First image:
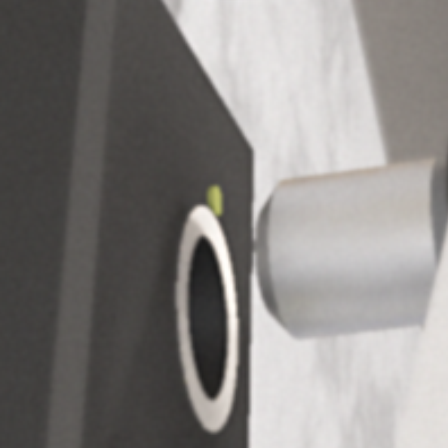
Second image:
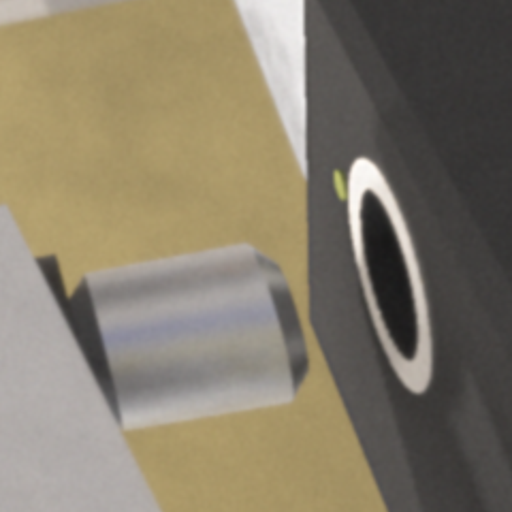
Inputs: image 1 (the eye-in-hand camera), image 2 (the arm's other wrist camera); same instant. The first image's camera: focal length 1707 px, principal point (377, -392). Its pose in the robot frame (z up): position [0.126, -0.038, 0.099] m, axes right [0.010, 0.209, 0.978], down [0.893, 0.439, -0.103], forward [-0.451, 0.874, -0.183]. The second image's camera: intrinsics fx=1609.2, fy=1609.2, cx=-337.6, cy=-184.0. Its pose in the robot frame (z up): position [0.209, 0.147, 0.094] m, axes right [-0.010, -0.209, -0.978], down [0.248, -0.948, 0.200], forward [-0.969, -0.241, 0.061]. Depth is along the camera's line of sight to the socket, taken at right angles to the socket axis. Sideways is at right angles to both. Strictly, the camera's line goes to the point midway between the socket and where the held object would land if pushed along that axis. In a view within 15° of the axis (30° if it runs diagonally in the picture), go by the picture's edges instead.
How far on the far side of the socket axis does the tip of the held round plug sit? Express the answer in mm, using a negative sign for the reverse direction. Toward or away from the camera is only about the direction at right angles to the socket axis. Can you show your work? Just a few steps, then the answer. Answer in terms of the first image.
The first image: leading end at (271, 261), socket at (208, 316)
The second image: leading end at (291, 317), socket at (388, 273)
Let g be the gap along the axis, d the offset away from the first image's camera, and s the offset downward in the first image
s ≈ -3.0 mm
In the first image it looks 4.4 mm out along the axis: 0.96 g + 0.27 d = 4.4
In the second image it looks 2.0 mm across the axis (down is positive): -0.9 d + 0.44 s = 2.0
Solving: g = 5.6 mm, d = -3.7 mm
Final answer: -3.7

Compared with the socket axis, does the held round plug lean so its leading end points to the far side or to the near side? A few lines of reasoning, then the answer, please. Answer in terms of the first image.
Leading end at (271, 261)
10 mm back along its center line: (413, 242)
If it were straight, that would be at (415, 244)
The difference has a component of 1.7 px to the near side
At about 2.37 px/mm, that's 1.7 / 2.37 = 0.7 mm
Its rear end leans asin(0.7 / 10) = 4° that way, so its leading end points to the far side
Final answer: Far side

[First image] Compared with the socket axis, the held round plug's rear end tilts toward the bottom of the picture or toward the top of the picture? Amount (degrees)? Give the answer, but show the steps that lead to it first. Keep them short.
Leading end at (271, 261)
10 mm back along its center line: (413, 242)
If it were straight, that would be at (415, 244)
The difference has a component of 1.8 px toward the top of the picture
At about 16.04 px/mm, that's 1.8 / 16.04 = 0.1 mm
Its rear end leans asin(0.1 / 10) = 1° that way, so its leading end points toward the bottom of the picture
Final answer: Up, 1°

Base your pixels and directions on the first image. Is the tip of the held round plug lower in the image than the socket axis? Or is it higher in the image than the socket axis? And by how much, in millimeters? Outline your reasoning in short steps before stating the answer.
Leading end at (271, 261), socket at (208, 316)
Gap along the axis ≈ 5.7 mm
Pushed straight in, it lands at (190, 270)
Its miss has a component of 47.6 px toward the top of the picture
Scale that way ≈ 15.65 px/mm
Offset = 47.6 / 15.65 = 3.0 mm
Final answer: Higher, 3.0 mm
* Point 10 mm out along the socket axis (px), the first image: (348, 300)
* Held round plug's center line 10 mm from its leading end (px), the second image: (139, 344)
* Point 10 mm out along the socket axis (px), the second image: (228, 292)
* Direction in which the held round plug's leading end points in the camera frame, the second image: [0.96, -0.23, -0.15]
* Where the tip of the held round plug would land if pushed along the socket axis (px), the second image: (379, 306)
